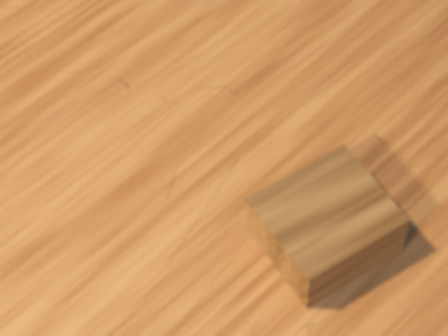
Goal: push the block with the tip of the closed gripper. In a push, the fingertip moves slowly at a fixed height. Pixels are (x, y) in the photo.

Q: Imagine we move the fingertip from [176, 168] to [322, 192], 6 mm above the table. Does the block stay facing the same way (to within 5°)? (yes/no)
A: no
